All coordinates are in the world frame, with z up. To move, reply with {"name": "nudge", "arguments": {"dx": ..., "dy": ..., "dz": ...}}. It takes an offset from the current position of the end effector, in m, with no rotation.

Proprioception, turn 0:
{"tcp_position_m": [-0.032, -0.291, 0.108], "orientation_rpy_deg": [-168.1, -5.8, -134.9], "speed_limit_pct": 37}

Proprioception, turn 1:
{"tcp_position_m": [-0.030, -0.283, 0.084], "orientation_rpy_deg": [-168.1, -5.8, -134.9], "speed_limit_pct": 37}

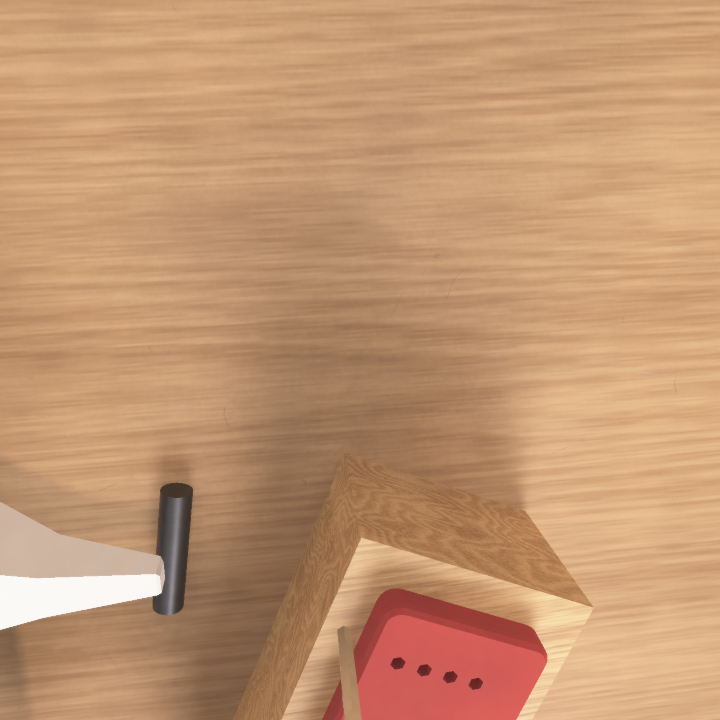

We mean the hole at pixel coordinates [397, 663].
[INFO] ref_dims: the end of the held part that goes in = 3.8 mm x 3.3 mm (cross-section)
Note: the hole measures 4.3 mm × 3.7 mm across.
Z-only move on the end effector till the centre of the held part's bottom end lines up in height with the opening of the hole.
{"name": "nudge", "arguments": {"dx": 0.000, "dy": 0.000, "dz": -0.008}}

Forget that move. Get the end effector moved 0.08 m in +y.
{"name": "nudge", "arguments": {"dx": 0.000, "dy": 0.080, "dz": 0.000}}

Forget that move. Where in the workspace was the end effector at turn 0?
[-0.032, -0.291, 0.108]
